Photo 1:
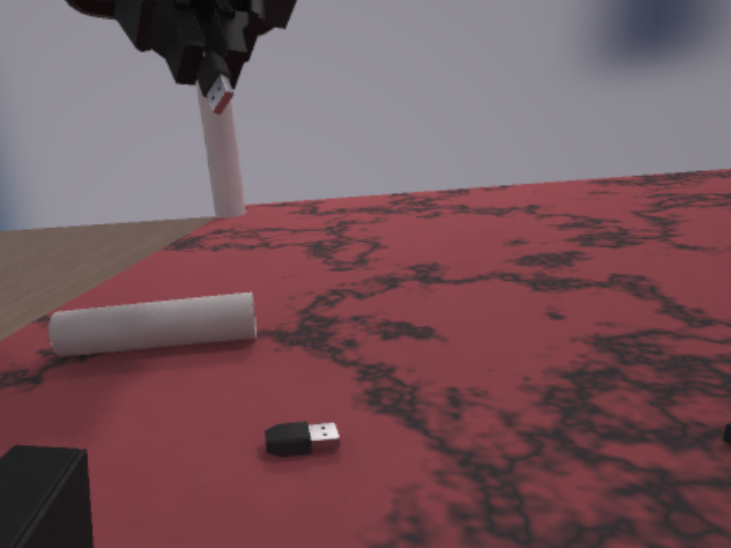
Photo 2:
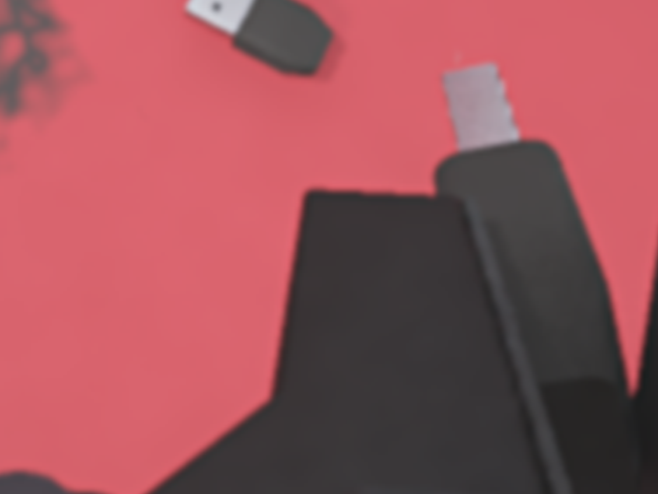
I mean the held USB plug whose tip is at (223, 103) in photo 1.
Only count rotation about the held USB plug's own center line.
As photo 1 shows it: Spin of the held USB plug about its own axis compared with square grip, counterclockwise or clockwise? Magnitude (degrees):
17 degrees clockwise

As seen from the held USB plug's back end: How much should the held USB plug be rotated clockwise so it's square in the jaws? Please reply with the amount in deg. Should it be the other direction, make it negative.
17

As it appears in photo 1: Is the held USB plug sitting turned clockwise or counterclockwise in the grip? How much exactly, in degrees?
17 degrees clockwise

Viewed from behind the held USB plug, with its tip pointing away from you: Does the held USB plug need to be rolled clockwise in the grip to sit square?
yes
